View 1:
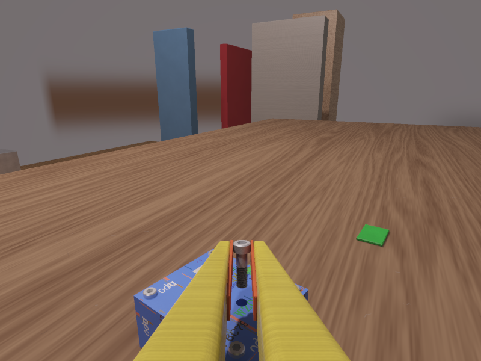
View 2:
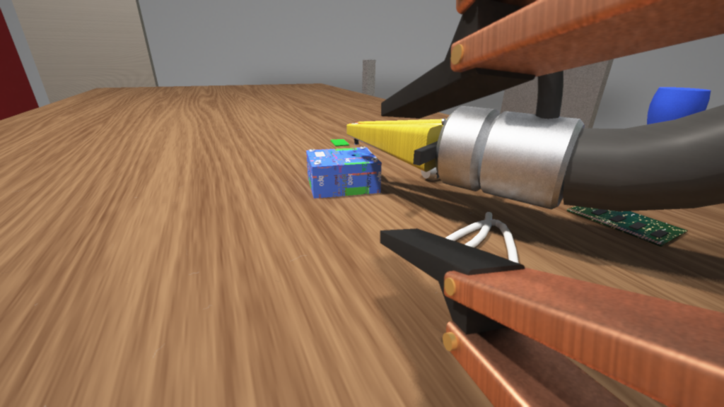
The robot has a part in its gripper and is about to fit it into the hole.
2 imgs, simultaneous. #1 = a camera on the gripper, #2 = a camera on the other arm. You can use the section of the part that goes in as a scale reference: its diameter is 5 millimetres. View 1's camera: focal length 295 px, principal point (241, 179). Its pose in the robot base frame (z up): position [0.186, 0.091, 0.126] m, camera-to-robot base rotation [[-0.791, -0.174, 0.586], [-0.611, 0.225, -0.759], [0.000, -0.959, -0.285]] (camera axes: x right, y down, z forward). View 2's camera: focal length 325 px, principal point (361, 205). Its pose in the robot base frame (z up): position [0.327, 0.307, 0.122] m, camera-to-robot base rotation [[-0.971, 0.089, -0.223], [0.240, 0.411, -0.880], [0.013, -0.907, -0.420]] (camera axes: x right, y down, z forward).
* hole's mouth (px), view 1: (241, 302)
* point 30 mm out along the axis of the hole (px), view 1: (241, 245)
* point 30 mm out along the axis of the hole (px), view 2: (353, 125)
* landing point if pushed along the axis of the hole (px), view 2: (356, 156)
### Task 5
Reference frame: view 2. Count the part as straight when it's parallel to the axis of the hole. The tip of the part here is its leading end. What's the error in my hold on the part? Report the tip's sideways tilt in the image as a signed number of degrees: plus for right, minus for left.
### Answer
7.2°
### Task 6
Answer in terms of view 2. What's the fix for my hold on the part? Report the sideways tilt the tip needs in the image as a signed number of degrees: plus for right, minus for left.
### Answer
-7.2°
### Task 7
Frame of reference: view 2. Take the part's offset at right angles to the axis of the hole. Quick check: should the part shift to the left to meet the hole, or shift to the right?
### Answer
It should shift to the left.
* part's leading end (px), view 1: (241, 286)
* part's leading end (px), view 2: (356, 144)
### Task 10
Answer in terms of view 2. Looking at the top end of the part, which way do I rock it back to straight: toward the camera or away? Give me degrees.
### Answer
Toward the camera, 5.8°
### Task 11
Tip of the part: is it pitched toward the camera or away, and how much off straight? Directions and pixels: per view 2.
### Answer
Toward, 5.8°
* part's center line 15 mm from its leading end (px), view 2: (354, 128)
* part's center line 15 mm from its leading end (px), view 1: (241, 253)
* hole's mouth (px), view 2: (353, 155)
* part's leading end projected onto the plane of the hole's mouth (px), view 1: (241, 308)
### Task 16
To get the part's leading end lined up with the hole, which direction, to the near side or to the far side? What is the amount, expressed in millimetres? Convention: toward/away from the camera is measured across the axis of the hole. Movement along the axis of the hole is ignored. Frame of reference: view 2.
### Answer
far side, 2.3 mm
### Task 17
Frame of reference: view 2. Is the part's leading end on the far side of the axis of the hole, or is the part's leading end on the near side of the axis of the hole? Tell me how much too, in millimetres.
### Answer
near side, 2.3 mm
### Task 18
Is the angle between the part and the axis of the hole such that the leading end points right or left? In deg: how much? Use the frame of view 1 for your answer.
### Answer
right, 0.1°
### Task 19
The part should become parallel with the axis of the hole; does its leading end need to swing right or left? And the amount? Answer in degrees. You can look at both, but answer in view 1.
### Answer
left, 0.1°
